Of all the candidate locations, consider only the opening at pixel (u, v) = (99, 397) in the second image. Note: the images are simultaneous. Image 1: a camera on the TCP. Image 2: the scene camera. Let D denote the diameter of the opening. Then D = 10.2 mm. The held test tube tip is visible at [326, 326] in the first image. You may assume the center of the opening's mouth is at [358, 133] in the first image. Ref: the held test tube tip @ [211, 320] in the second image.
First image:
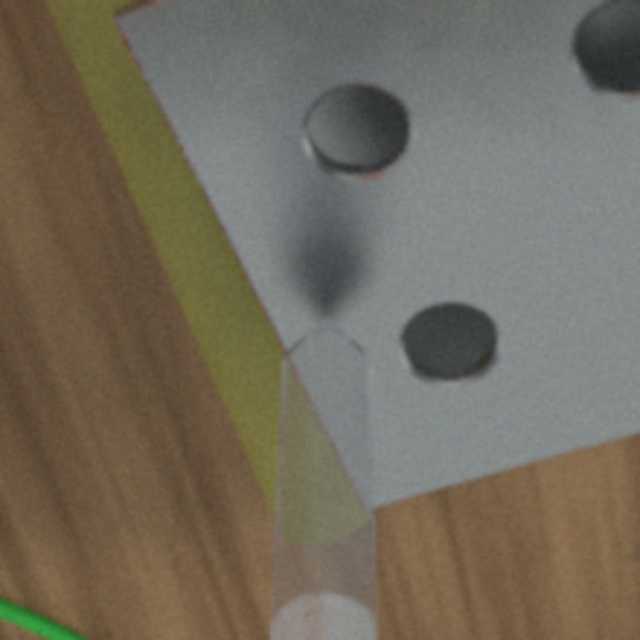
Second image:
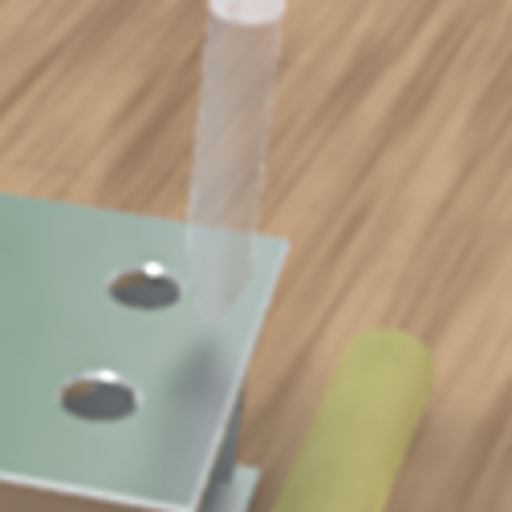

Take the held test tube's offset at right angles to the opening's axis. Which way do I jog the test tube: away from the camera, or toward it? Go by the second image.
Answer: toward
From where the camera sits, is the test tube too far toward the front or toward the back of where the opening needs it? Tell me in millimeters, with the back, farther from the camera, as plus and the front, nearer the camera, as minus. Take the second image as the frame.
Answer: +17.2 mm
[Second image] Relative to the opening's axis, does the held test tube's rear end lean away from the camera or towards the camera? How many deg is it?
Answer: 0°
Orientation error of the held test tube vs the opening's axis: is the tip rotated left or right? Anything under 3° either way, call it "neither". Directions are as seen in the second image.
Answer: neither
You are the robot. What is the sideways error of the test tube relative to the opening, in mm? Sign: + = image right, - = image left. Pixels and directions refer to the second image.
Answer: +14.1 mm
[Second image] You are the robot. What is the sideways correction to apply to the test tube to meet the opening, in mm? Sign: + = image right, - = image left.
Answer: -14.1 mm
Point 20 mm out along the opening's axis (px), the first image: [361, 232]
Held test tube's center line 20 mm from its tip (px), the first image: [325, 440]
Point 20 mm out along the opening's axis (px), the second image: [108, 269]
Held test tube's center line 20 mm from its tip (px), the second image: [225, 194]
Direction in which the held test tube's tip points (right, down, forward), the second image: [-0.01, 0.74, 0.67]
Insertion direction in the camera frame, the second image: [-0.01, 0.74, 0.67]
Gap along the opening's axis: 2.0 mm
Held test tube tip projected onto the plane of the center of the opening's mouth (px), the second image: [210, 332]
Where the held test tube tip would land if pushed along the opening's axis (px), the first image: [326, 316]
